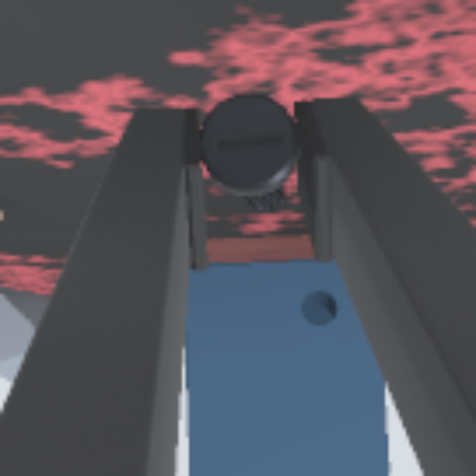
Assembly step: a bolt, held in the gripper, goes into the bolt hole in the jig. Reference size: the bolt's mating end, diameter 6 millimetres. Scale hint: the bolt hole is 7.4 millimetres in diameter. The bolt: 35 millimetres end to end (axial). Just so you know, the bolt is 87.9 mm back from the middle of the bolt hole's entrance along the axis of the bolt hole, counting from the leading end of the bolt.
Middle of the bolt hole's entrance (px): (319, 308)
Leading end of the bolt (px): (264, 191)
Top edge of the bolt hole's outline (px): (319, 290)
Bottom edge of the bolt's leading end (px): (264, 211)
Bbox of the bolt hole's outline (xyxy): [301, 290, 337, 325]
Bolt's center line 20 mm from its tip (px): (255, 164)
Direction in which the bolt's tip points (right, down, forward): [0.05, 0.31, 0.95]
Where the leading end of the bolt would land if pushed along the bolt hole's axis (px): (269, 288)
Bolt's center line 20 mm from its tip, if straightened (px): (262, 154)
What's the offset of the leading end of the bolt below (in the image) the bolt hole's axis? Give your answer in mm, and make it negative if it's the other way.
-4
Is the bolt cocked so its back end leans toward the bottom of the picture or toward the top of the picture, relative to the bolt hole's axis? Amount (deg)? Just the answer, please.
Down, 4°
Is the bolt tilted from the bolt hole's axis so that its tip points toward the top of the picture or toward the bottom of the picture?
Up
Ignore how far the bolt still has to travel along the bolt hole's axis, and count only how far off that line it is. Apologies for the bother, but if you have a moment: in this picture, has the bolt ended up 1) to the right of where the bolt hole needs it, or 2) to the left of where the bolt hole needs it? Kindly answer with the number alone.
2
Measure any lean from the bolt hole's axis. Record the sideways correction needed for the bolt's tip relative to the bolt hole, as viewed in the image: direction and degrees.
Left, 2°
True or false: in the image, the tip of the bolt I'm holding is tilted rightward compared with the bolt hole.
True
